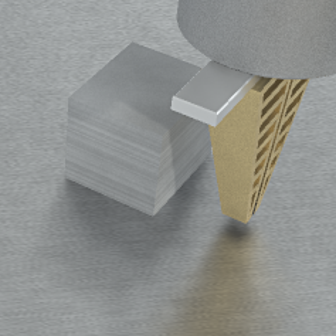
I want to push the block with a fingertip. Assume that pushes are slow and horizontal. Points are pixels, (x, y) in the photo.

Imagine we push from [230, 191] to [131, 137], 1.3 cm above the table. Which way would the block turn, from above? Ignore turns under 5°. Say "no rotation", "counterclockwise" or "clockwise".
no rotation
